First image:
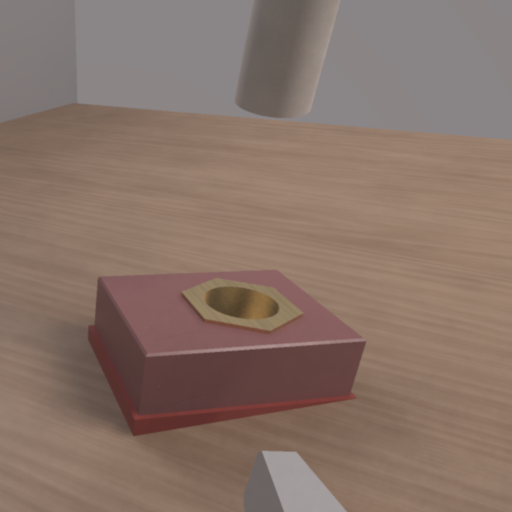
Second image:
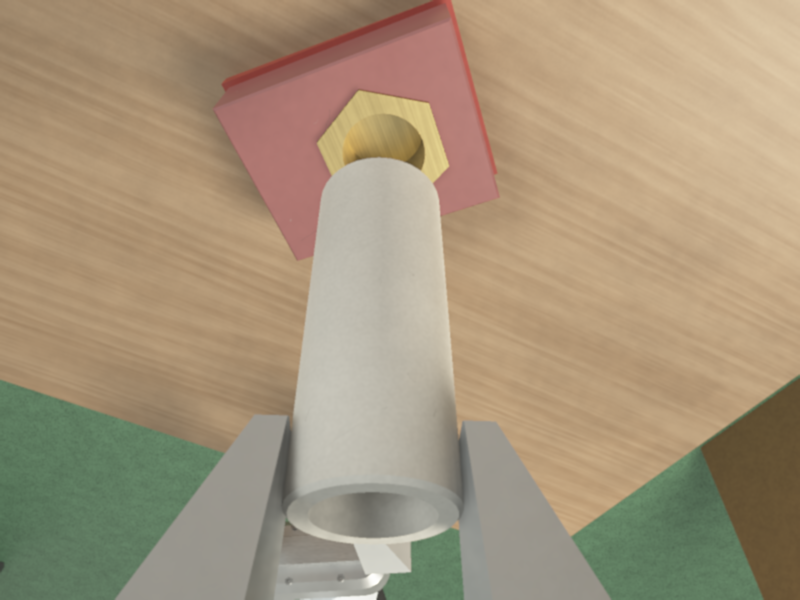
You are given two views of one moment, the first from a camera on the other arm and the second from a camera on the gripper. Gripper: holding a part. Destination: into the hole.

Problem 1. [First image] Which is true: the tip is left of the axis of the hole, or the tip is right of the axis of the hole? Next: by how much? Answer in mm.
left, 2.9 mm

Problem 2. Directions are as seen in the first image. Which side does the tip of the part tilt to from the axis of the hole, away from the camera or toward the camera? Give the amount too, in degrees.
away, 12°

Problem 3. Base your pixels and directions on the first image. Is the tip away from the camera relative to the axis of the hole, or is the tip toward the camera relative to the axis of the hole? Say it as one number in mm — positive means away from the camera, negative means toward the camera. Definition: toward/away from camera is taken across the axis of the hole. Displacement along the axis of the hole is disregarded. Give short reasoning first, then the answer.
The first image: tip at [272, 103], hole at [241, 302]
The second image: tip at [380, 207], hole at [383, 154]
Let g be the gap along the axis, d the offset away from the first image's camera, and s the offset to the right in the first image
s ≈ -2.9 mm
In the first image it looks 86.6 mm out along the axis: 0.91 g + 0.41 d = 86.6
In the second image it looks 14.0 mm out along the axis: 0.39 g - 0.92 d + 0.11 s = 14.0
Solving: g = 85.8 mm, d = 20.8 mm
=> 20.8

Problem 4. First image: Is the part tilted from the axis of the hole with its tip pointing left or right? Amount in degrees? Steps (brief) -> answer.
Tip at [272, 103]
30 mm back along its center line: [289, 29]
If it were straight, that would be at [286, 27]
The difference has a component of 3.2 px right
At about 2.55 px/mm, that's 3.2 / 2.55 = 1.3 mm
Its rear end leans asin(1.3 / 30) = 2° that way, so its tip points left
=> left, 2°
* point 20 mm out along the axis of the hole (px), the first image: [248, 262]
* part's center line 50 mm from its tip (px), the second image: [376, 357]
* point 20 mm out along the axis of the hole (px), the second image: [382, 175]
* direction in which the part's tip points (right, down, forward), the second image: [-0.01, -0.76, 0.65]
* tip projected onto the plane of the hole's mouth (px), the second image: [384, 105]
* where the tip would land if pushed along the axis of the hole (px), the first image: [238, 284]

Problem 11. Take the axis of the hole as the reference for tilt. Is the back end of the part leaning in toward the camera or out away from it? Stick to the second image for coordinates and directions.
away
